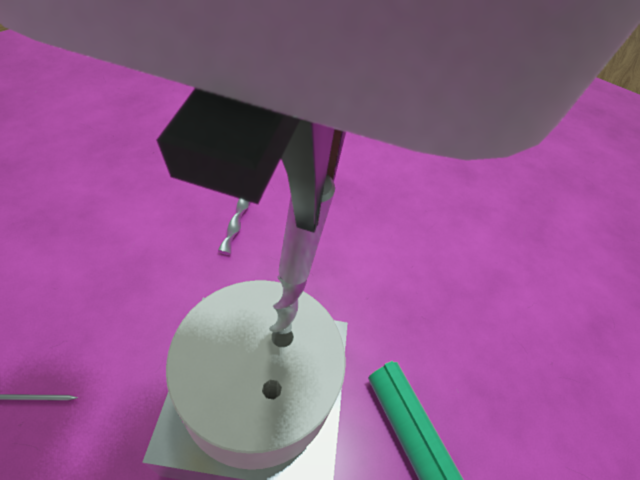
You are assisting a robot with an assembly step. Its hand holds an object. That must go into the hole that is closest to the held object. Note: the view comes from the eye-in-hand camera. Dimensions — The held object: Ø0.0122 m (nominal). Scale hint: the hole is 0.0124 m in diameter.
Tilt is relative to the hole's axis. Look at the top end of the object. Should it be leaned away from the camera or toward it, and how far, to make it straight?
Away from the camera, 6.1 degrees
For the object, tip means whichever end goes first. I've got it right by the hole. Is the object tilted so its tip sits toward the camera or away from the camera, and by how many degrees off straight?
Tip away from the camera, 6.1°
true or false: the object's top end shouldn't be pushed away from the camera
false
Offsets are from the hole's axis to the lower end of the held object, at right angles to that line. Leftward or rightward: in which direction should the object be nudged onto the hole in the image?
Rightward
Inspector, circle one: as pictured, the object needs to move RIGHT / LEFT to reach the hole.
Right
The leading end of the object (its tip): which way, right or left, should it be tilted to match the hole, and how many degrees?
Right, 2.8°
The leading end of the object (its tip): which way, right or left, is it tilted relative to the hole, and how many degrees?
Left, 2.8°
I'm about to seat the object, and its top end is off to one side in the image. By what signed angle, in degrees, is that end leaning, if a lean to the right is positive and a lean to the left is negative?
2.8°
